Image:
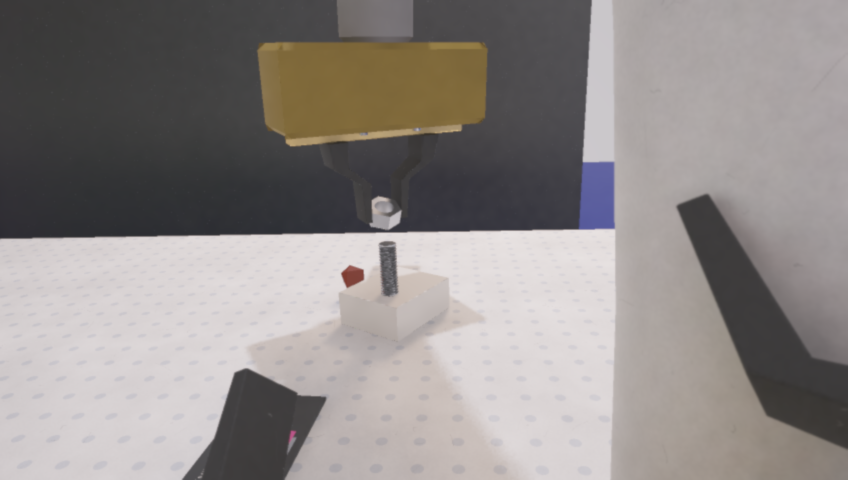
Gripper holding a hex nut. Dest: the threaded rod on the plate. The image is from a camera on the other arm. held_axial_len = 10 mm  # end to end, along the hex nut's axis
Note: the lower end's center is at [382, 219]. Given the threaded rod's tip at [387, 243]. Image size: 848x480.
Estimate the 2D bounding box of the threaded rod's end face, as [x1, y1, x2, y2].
[378, 240, 396, 246]
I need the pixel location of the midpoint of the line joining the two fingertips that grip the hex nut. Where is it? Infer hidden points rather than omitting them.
[382, 217]
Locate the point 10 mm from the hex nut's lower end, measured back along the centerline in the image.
[384, 206]
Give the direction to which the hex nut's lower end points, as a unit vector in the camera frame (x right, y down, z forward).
[-0.17, 0.77, 0.62]
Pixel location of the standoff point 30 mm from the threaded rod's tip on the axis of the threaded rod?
[384, 197]
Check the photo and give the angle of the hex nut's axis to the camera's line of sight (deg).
53.3 degrees
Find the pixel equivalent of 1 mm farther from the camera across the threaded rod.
0.5
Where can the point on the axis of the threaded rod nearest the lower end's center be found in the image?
[386, 221]
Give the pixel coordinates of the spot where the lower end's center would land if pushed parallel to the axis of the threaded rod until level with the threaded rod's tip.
[383, 240]
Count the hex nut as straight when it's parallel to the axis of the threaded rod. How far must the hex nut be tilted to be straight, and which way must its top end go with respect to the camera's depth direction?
22.6 degrees, top end away from the camera
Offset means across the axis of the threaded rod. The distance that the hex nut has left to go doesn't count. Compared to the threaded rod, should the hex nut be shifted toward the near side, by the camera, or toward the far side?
Toward the near side, 6.3 mm.
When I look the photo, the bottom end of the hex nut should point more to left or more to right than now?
right
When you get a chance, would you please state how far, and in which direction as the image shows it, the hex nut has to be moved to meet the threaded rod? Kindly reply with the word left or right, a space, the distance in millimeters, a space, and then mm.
right 2.3 mm
